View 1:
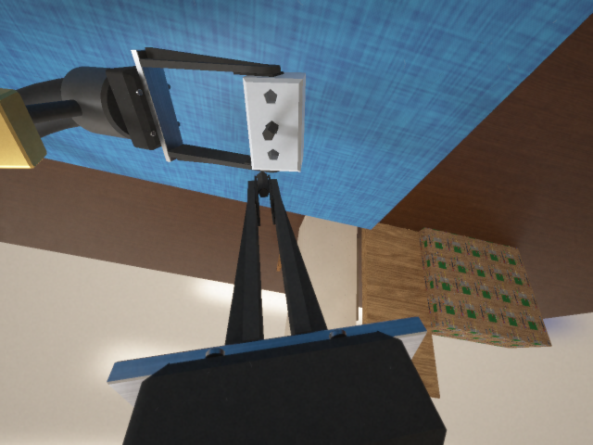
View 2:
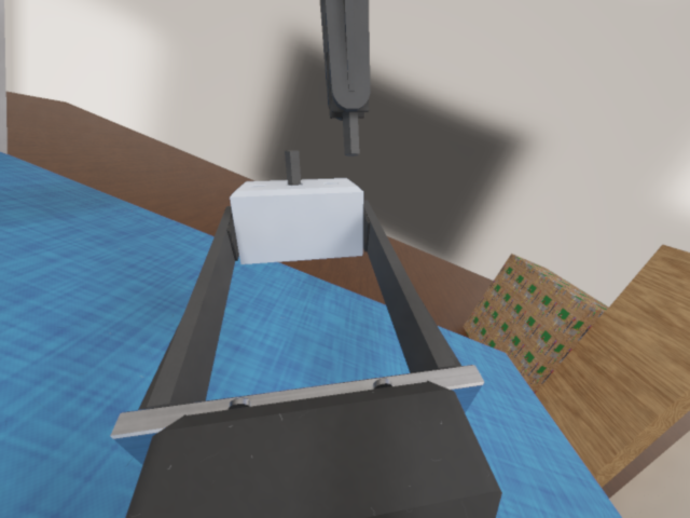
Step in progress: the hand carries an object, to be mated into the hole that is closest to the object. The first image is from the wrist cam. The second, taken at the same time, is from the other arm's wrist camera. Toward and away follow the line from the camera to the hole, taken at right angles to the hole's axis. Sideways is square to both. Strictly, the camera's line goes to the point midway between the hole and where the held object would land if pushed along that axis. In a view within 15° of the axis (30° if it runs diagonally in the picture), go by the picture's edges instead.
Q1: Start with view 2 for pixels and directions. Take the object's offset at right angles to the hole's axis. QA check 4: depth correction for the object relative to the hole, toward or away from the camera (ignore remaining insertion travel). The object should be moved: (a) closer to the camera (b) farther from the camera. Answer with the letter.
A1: b
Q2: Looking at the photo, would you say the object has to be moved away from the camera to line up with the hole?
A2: Yes
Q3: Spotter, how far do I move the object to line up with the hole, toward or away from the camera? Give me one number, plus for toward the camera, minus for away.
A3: -5.1 mm
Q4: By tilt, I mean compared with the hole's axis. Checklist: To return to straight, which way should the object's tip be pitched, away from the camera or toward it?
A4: The tip should be pitched 13.5° away from the camera.
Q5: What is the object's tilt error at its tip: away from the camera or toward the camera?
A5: The tip is off by 13.5° toward the camera.
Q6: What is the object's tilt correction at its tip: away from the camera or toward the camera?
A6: The tip needs 13.5° away from the camera.
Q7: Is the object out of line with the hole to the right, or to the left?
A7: right
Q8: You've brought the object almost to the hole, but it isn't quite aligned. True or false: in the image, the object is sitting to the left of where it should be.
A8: False
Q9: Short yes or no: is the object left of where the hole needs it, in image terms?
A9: No
